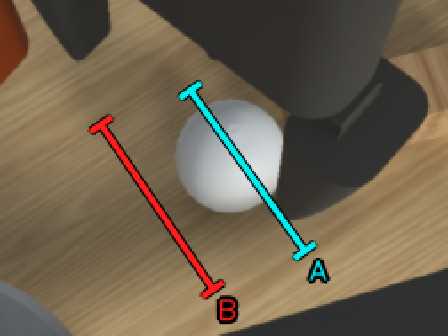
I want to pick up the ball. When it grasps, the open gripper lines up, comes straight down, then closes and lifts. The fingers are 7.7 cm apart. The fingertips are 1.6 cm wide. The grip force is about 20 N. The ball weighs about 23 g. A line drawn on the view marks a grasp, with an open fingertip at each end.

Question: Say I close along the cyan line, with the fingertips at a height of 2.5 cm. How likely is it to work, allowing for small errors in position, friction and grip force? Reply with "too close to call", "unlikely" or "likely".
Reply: likely
